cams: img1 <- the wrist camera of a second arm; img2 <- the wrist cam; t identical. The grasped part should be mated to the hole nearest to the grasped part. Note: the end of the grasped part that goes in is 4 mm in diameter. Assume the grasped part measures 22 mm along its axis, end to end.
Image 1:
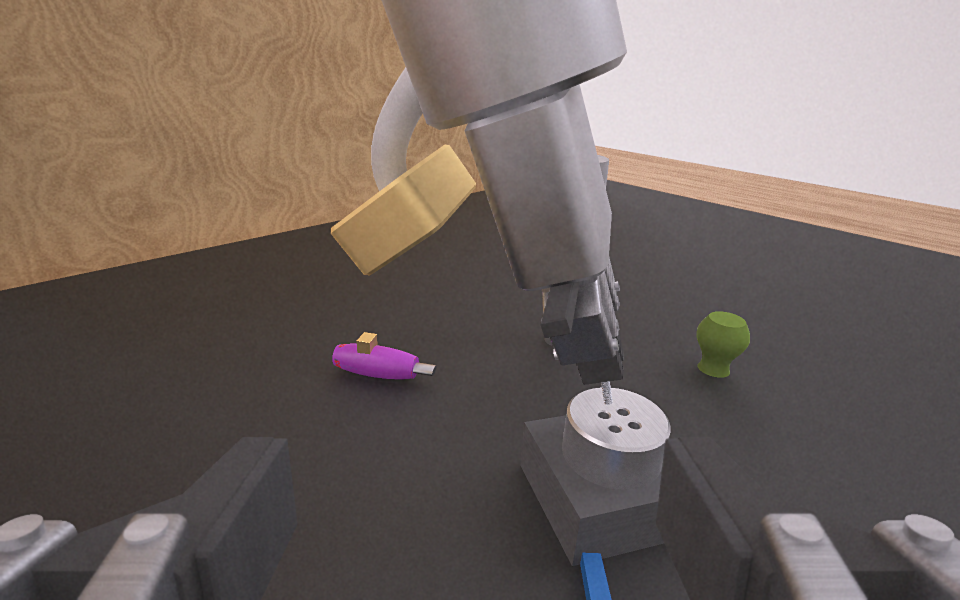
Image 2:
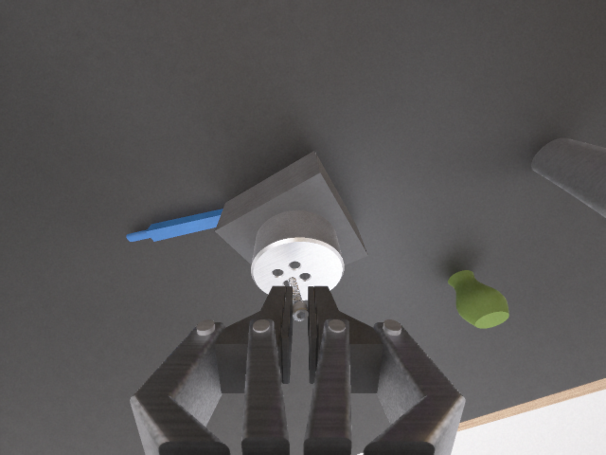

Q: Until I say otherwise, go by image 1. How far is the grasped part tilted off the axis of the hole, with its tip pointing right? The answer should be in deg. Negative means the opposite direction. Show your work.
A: Tip at (608, 403)
10 mm back along its center line: (605, 382)
If it were straight, that would be at (611, 384)
The difference has a component of 6.7 px left
At about 2.34 px/mm, that's 6.7 / 2.34 = 2.9 mm
Its back end leans asin(2.9 / 10) = 17° that way, so its tip points right
So: +17
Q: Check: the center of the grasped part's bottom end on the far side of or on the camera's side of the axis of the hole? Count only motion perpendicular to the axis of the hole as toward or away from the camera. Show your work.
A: Image 1: tip at (608, 403), hole at (603, 414)
Image 2: tip at (292, 280), hole at (294, 266)
Let g be the gap along the axis, d the offset away from image 1's camera, and s the offset to the right in image 1
s ≈ 1.0 mm
In image 1 it looks 5.4 mm out along the axis: 0.81 g + 0.58 d = 5.4
In image 2 it looks -1.5 mm across the axis (right is positive): 1.0 d - 0.08 s = -1.5
Solving: g = 7.7 mm, d = -1.4 mm
So: Camera's side
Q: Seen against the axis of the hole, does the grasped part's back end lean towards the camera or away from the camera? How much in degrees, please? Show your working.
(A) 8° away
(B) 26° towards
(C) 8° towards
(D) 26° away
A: If it were straight, the grasped part would be seen about 56° from end-on
It's seen about 64° from end-on
Its back end leans 64 - 56 = 8° away from the camera, so its tip points towards the camera
So: A
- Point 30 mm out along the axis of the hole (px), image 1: (613, 358)
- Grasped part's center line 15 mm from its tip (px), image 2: (297, 301)
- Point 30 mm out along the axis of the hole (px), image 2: (296, 325)
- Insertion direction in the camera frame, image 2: [-0.05, -0.62, 0.78]
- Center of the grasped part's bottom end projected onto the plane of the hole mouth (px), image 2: (291, 267)
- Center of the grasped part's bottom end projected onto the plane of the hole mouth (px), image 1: (605, 416)
